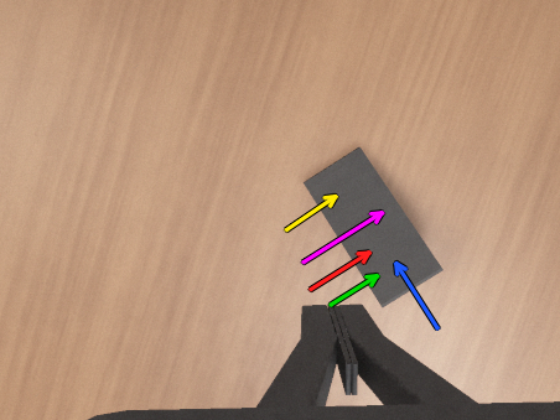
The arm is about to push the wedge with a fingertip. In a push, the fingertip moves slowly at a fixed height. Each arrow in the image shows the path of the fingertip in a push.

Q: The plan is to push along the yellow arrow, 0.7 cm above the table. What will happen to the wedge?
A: It slides, and turns clockwise by about 25° (seen from above).
